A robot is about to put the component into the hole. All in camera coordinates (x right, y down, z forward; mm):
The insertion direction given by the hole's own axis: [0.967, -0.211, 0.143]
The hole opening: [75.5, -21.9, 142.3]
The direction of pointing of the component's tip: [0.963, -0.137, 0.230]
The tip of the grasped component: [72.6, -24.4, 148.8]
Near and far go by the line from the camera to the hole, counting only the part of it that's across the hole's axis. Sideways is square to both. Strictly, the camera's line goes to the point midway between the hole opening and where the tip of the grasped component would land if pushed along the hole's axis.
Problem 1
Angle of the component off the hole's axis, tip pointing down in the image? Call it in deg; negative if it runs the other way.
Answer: +4.3

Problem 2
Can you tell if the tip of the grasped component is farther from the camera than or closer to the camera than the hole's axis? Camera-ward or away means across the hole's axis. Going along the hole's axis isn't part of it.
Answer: farther

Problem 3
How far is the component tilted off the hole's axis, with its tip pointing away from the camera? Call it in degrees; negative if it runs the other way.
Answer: +4.9

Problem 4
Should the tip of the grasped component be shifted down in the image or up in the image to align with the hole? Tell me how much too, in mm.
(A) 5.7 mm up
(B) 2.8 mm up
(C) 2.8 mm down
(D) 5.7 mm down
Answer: C
